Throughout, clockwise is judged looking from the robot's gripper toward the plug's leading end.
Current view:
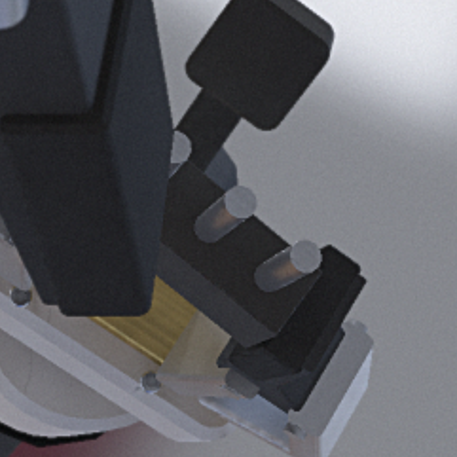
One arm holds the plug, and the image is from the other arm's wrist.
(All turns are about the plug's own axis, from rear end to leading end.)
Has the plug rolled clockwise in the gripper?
no
